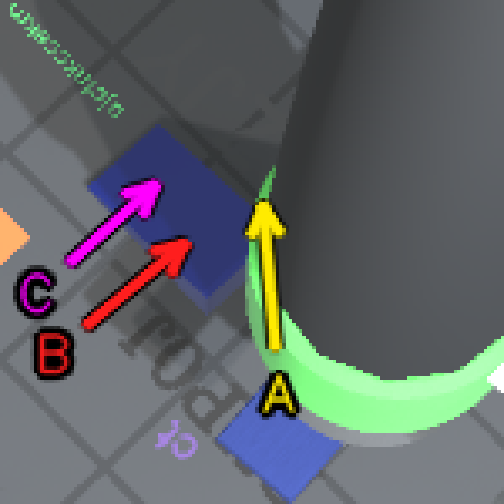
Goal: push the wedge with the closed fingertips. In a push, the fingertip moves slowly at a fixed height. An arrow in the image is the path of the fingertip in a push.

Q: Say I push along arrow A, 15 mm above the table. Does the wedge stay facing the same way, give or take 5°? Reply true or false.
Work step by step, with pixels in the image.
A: The push goes from [275, 346] to [263, 206].
In the image, it goes mostly up.
The center of mass is at [198, 230]. Projected to the push's height, it's at [198, 225].
The push's line passes right of the center of mass.
Pushing up, right of the center of mass, turns it counterclockwise.
Answer: false
